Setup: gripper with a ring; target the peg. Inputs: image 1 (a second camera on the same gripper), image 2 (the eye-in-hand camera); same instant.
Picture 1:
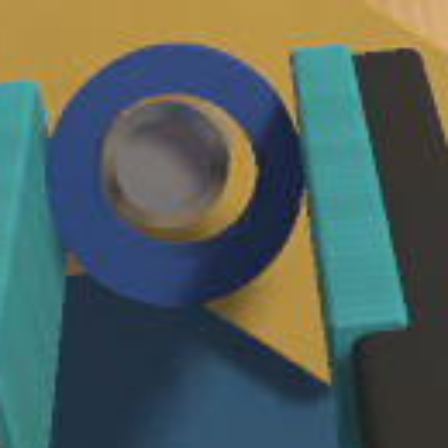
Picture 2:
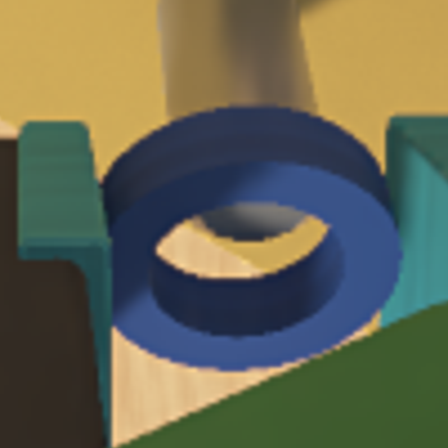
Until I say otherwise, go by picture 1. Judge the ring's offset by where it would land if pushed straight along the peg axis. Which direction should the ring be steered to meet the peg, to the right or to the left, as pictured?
It should be steered to the left.
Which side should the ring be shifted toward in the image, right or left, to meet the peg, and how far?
Left, 2 mm
